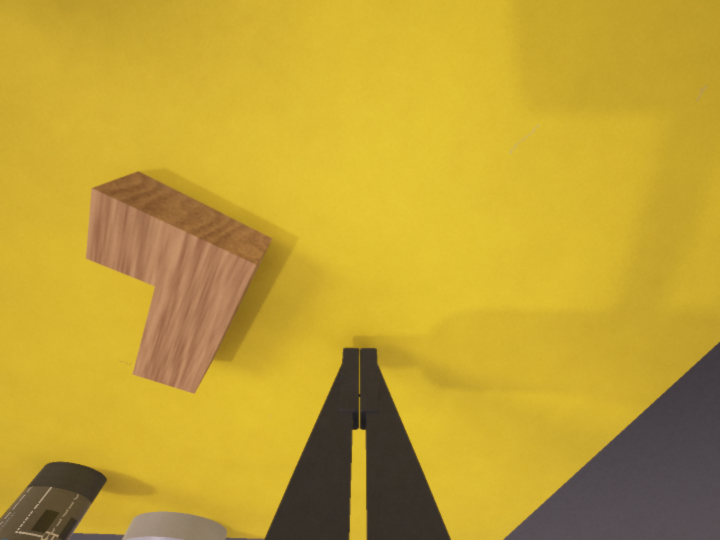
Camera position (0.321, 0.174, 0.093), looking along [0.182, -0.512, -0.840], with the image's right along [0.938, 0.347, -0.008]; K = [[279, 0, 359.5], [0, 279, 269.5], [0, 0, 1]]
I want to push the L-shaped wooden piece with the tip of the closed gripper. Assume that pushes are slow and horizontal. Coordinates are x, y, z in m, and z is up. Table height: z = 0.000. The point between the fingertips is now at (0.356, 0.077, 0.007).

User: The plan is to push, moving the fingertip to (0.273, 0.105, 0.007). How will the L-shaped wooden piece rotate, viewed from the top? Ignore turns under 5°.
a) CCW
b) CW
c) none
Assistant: a

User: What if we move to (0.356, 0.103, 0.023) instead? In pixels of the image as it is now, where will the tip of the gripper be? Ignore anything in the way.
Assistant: (384, 348)

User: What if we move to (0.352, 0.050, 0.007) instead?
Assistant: (333, 388)

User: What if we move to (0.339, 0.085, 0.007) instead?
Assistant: (329, 336)
